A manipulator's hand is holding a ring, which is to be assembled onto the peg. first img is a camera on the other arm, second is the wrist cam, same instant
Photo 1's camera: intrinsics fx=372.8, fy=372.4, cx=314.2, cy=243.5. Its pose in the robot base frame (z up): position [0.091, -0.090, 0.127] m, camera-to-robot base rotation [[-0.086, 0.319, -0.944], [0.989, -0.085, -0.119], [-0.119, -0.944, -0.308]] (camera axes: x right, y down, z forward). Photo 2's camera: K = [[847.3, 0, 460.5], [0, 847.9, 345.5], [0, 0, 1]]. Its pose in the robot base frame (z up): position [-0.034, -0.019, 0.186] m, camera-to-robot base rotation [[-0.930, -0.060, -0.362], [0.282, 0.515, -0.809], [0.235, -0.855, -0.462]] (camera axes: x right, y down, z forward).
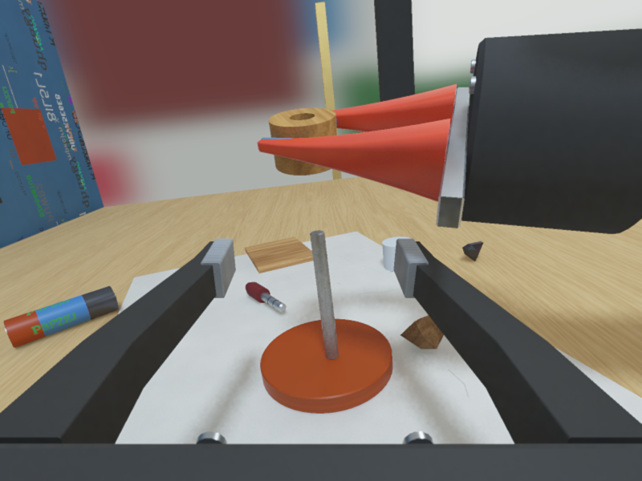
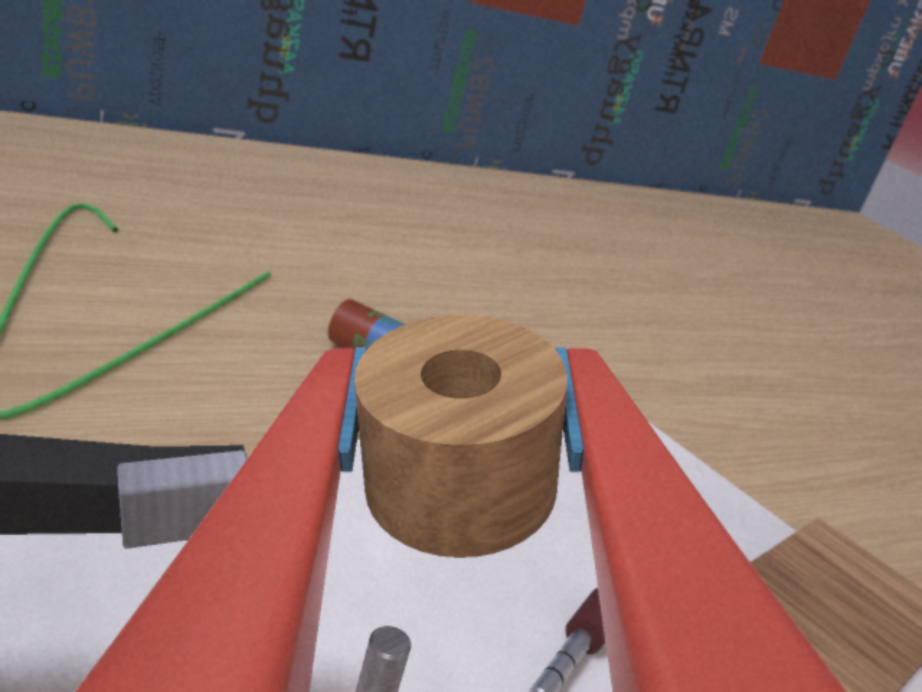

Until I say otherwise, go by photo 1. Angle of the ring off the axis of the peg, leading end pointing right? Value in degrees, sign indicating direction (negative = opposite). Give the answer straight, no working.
-1

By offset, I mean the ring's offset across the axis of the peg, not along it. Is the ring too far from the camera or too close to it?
Too far from the camera, by 4.9 mm.

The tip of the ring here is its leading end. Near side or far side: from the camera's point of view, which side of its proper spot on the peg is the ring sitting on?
Far side

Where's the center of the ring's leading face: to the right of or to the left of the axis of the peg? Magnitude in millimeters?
0.8 mm left

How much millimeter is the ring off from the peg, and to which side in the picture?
0.8 mm to the left

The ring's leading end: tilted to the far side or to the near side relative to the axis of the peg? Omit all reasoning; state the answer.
far side

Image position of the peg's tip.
[317, 232]

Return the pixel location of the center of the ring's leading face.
[306, 163]

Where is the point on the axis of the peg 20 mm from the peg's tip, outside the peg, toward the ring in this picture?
[311, 190]

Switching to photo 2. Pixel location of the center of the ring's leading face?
[461, 484]

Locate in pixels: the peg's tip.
[391, 640]

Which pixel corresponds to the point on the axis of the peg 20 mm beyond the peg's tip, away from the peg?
[416, 549]

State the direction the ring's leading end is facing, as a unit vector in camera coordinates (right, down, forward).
[0.00, 0.81, 0.58]

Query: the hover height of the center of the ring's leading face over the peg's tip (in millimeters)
31.7

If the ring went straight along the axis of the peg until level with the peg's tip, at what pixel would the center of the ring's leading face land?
[416, 632]

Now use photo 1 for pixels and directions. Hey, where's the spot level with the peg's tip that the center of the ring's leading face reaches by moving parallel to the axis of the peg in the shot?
[315, 229]

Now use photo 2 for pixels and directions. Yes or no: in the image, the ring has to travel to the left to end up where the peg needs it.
Yes

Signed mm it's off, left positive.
-3.7 mm
